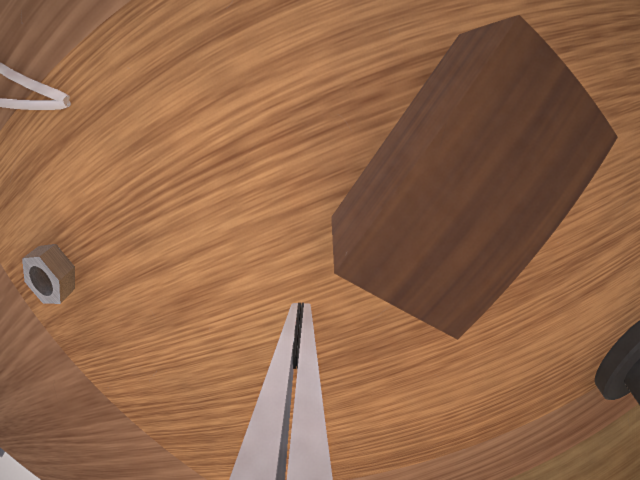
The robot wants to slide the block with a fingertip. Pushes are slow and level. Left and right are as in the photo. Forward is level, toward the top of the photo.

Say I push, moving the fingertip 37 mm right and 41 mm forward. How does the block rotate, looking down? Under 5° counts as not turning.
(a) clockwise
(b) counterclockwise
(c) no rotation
c

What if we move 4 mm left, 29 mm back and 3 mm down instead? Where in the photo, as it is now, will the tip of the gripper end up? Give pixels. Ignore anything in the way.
[295, 346]

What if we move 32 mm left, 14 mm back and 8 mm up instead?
[238, 338]

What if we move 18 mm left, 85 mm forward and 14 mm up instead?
[242, 133]
